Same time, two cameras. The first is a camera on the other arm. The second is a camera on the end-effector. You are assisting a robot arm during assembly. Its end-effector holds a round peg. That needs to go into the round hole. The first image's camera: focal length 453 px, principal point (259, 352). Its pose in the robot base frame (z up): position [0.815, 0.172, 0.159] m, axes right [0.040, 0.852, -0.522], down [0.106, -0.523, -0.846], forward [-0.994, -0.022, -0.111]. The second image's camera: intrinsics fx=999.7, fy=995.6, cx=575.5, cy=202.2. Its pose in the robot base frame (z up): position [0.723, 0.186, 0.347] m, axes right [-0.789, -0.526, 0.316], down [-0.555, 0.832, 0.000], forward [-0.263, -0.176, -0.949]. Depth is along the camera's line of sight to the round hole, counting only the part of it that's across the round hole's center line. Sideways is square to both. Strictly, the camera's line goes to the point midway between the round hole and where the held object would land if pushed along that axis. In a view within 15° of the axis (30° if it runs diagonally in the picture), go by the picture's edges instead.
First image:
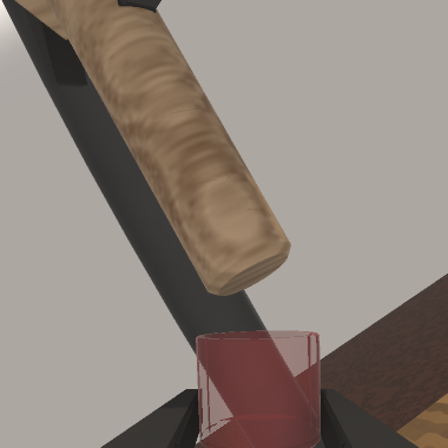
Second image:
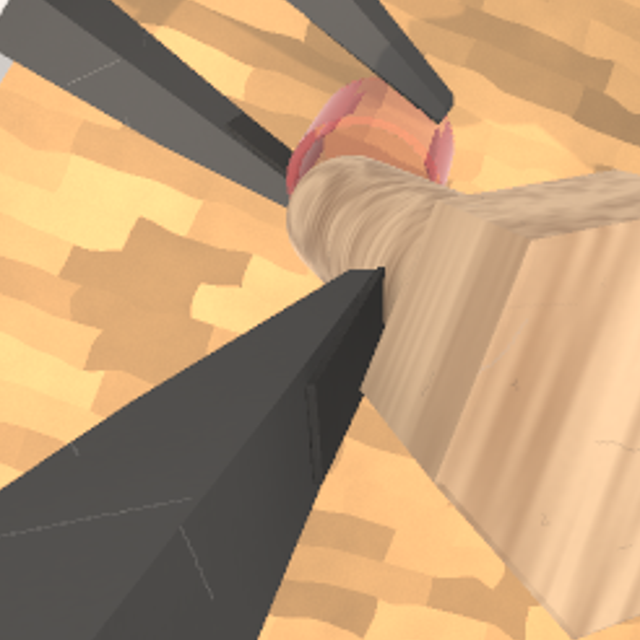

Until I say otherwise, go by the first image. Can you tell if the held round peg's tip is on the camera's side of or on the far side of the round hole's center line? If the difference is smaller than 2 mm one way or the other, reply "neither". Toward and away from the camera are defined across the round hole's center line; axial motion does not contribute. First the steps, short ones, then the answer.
The first image: leading end at (253, 275), round hole at (257, 334)
The second image: leading end at (348, 216), round hole at (363, 189)
Let g be the gap along the axis, d the offset away from the first image's camera, and s the offset to the right in the first image
s ≈ -0.7 mm
In the first image it looks 14.0 mm out along the axis: 1.0 g + 0.07 d = 14.0
In the second image it looks -0.4 mm across the axis (right is positive): 0.97 d - 0.22 s = -0.4
Solving: g = 14.0 mm, d = -0.6 mm
Final answer: neither
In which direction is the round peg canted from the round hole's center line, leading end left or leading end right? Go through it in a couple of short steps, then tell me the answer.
Leading end at (253, 275)
50 mm back along its center line: (154, 100)
If it were straight, that would be at (247, 52)
The difference has a component of 97.7 px left
At about 4.24 px/mm, that's 97.7 / 4.24 = 23.0 mm
Its rear end leans asin(23.0 / 50) = 27° that way, so its leading end points right
Final answer: right
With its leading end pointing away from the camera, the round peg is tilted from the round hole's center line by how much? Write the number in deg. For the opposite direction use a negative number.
-11
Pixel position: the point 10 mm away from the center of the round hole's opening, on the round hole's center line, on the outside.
(256, 292)
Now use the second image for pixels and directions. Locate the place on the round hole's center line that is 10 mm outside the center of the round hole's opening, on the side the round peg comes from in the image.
(353, 211)
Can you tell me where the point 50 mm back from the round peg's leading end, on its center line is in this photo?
(432, 270)
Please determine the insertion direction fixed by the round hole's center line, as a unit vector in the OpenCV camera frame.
[-0.01, -0.42, 0.91]
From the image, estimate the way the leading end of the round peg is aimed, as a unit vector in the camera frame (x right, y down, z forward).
[-0.43, -0.13, 0.89]
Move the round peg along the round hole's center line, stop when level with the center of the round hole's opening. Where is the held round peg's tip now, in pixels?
(363, 185)
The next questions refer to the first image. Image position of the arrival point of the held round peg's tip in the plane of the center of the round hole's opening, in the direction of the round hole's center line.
(254, 334)
